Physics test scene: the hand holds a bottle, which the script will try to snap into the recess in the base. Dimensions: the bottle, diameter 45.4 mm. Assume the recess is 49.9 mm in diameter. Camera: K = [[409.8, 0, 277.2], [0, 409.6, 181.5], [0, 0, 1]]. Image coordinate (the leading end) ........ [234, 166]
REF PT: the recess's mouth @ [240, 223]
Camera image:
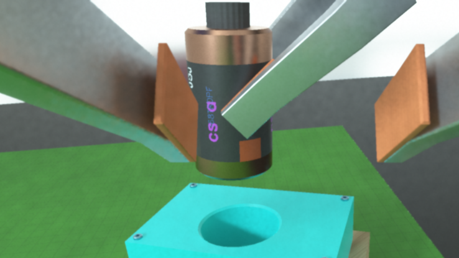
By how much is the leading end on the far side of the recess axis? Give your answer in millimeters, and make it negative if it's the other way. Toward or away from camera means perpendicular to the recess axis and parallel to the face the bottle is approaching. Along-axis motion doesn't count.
2.6
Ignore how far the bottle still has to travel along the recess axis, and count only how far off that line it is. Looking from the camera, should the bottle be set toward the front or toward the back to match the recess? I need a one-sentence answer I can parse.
It should be set toward the front.
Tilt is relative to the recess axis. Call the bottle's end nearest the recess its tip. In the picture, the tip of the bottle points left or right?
left
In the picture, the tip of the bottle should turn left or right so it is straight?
right
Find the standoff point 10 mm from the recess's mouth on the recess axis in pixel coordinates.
[238, 209]
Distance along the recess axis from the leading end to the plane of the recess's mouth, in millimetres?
38.0 mm
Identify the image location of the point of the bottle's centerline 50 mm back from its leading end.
[230, 81]
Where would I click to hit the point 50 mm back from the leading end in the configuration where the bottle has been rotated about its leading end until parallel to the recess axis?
[225, 81]
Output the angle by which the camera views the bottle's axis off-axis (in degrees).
68°
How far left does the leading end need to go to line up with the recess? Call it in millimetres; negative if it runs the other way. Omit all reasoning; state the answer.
0.3
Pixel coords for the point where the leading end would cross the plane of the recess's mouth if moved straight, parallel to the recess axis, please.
[240, 221]
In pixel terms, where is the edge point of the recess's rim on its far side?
[238, 205]
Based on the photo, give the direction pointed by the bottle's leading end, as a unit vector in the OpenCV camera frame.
[0.00, 0.91, 0.42]
